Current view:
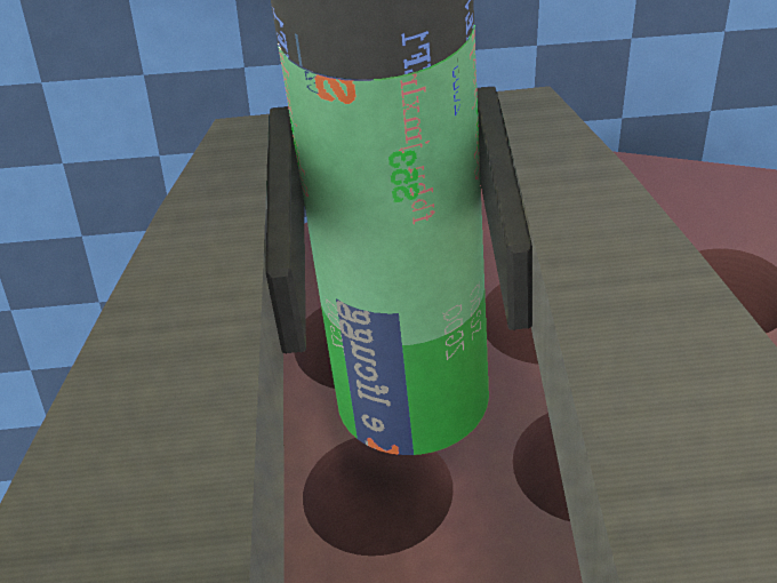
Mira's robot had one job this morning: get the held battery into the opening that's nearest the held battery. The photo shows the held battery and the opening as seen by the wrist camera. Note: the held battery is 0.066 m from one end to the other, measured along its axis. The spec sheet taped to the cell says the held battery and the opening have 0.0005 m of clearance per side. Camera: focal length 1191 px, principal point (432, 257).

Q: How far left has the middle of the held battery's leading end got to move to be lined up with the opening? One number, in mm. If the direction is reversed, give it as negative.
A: 5.8

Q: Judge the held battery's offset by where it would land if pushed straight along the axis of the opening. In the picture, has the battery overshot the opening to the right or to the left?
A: It has overshot to the right.

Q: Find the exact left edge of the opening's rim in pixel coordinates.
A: (302, 501)

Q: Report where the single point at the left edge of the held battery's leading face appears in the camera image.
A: (338, 407)

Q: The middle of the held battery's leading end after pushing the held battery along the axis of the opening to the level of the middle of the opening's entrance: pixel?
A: (421, 471)

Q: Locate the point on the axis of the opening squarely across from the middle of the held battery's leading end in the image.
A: (367, 417)

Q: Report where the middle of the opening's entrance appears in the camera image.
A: (377, 491)

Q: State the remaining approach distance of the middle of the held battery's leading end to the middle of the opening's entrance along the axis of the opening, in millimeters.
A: 14.3 mm

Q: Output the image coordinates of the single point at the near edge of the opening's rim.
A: (384, 555)

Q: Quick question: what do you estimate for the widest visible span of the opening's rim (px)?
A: 151 px

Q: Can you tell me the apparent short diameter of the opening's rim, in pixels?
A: 121 px

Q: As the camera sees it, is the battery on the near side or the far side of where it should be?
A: the far side

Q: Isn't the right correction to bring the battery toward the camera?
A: Yes

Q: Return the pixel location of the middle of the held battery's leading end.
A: (413, 397)

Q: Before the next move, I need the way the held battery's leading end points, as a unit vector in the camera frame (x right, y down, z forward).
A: [0.06, 0.75, 0.66]
